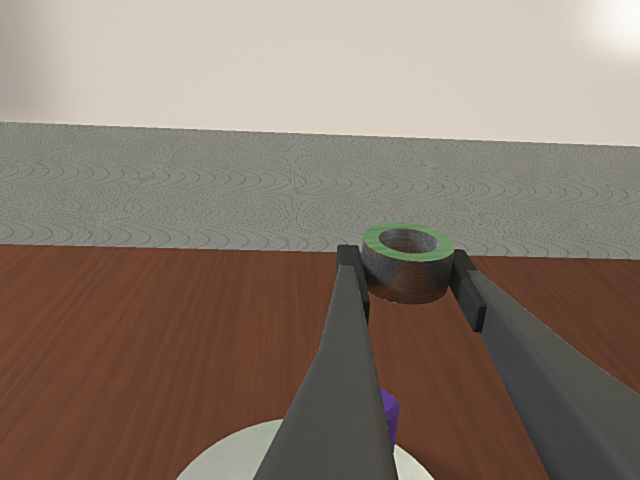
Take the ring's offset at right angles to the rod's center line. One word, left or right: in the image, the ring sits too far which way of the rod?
right
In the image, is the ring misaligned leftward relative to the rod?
No
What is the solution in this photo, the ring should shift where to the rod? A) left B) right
A
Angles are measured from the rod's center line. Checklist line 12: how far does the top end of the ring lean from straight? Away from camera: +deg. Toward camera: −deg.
-2.7°
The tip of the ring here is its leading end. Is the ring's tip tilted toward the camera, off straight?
No.
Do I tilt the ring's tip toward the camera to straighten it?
Yes.
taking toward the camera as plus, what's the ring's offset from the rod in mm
-1 mm
